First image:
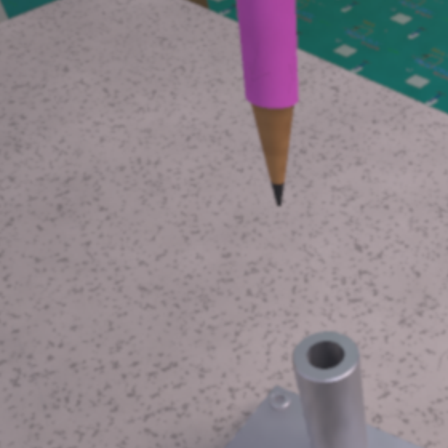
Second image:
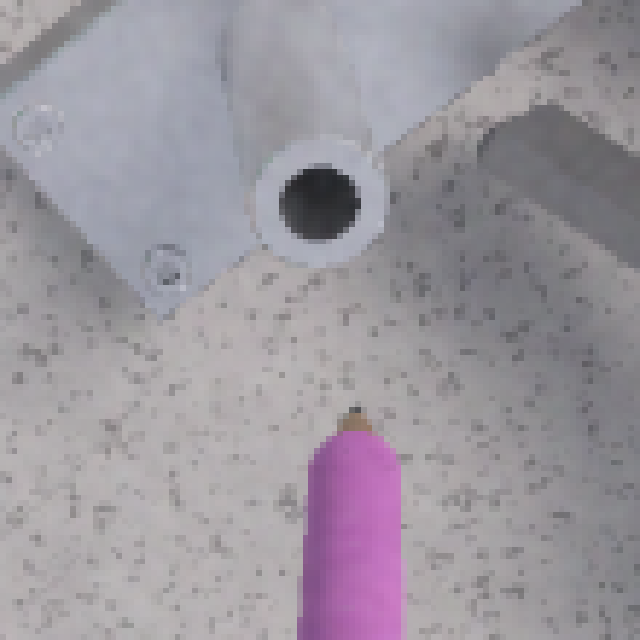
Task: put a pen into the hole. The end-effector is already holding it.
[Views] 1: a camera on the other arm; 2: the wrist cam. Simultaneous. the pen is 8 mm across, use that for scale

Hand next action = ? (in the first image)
Swing the pen's back end 6° left and 8° to the near side, pivoting on its leading end. Move the pen 4 mm right. Then slide it straight in.
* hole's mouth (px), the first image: (325, 354)
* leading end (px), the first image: (279, 205)
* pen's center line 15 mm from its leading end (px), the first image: (273, 115)
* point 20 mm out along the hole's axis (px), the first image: (315, 286)
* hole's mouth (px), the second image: (319, 204)
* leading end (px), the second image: (356, 409)
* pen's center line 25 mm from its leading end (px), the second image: (354, 504)
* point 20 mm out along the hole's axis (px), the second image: (339, 282)
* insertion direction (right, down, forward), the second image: [-0.11, -0.49, 0.87]
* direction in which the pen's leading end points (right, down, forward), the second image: [0.01, -0.37, 0.93]
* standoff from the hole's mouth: 40 mm
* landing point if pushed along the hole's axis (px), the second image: (314, 239)
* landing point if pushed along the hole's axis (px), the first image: (307, 358)
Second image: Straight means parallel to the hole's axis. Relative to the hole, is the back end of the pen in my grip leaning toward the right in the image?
No
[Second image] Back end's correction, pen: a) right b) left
a
